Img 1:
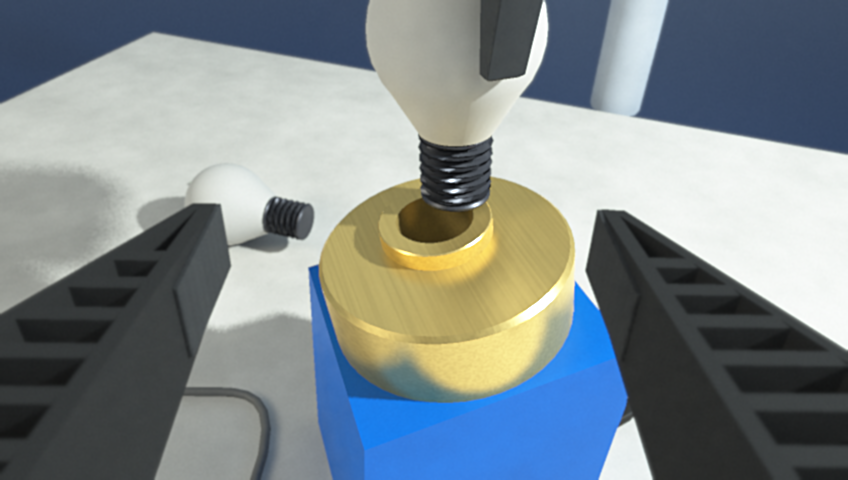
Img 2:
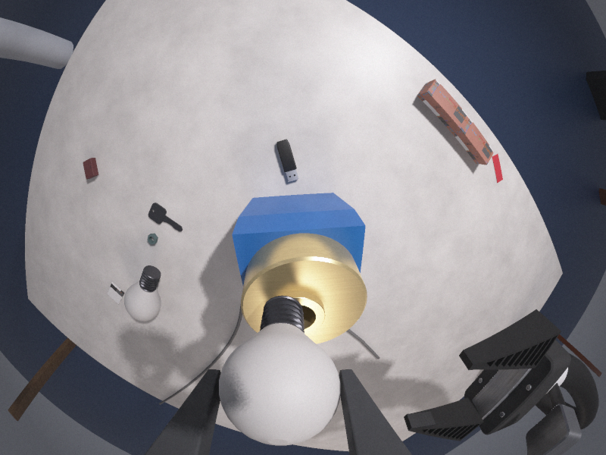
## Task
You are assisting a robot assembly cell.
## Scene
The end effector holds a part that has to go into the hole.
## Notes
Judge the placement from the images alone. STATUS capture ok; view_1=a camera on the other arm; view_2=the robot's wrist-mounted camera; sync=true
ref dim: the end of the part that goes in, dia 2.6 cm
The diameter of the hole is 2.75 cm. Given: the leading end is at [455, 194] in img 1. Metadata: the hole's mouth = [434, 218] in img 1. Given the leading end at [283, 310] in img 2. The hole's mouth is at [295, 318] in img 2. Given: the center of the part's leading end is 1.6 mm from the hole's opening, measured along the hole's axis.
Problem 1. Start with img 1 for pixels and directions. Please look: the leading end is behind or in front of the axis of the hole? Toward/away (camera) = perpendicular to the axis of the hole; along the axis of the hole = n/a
Behind
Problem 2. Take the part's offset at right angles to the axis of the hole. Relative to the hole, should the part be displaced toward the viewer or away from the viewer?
Toward the viewer
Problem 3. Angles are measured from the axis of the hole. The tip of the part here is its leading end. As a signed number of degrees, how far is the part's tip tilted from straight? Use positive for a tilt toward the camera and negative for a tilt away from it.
+4°
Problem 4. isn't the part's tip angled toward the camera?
yes
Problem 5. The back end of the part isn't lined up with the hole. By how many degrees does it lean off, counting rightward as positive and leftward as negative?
+6°
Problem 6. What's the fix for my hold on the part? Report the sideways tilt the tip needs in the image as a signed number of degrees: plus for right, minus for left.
6°
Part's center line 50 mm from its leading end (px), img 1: [455, 58]
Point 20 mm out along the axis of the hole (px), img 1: [427, 170]
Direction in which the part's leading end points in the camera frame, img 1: [0.03, 0.82, 0.58]
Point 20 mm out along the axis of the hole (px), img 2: [297, 342]
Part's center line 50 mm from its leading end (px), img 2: [280, 374]
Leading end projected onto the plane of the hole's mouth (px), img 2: [283, 308]
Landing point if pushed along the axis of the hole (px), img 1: [455, 197]
